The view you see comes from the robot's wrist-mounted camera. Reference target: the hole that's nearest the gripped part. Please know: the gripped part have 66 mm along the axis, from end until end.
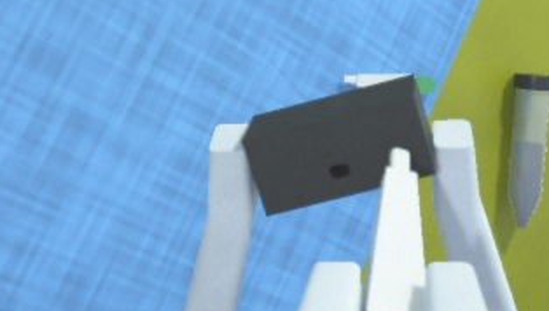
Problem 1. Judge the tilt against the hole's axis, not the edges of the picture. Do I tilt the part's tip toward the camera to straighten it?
No.
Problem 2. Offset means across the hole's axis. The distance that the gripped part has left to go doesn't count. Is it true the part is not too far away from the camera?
Yes
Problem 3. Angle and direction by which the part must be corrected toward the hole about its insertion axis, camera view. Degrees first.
31° counterclockwise
